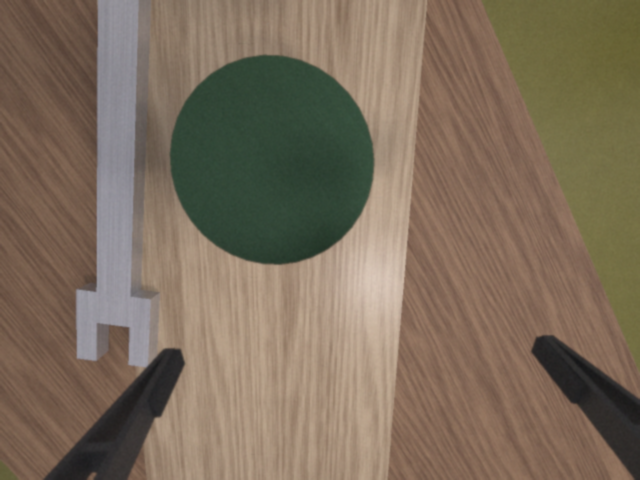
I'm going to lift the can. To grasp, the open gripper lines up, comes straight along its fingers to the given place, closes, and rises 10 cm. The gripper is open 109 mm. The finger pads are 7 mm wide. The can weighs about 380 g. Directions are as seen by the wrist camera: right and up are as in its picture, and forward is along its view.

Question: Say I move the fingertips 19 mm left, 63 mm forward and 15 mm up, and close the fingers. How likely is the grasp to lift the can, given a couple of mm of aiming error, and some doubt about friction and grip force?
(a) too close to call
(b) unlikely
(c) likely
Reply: b

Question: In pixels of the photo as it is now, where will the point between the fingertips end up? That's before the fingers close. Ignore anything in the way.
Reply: [305, 277]

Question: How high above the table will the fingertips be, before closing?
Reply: 73 mm

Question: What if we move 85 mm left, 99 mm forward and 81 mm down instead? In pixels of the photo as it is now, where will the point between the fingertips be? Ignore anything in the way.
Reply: [202, 425]

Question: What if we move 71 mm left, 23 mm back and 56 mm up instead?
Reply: [76, 151]

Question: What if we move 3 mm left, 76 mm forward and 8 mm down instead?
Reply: [335, 316]
